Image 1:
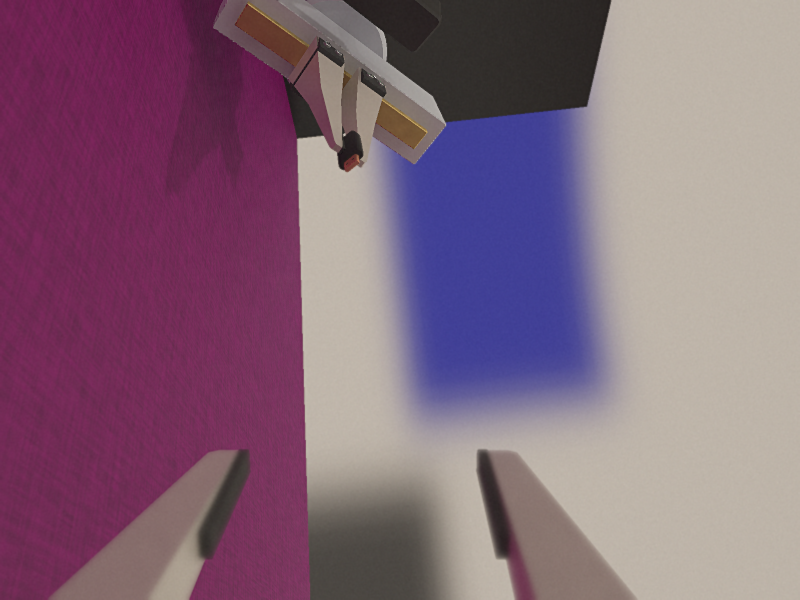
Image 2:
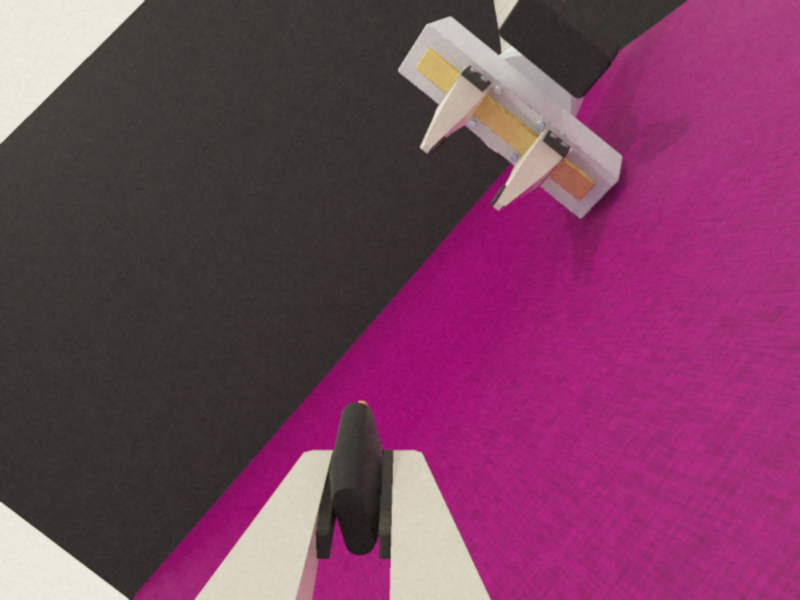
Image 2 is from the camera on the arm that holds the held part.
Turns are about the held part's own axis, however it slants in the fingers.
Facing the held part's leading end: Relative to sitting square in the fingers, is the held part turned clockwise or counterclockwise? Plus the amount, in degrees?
clockwise, 14.1 degrees
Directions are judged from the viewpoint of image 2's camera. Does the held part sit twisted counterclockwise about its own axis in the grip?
yes
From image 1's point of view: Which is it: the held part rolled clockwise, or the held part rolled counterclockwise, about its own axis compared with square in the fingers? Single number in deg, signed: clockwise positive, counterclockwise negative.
+14.1
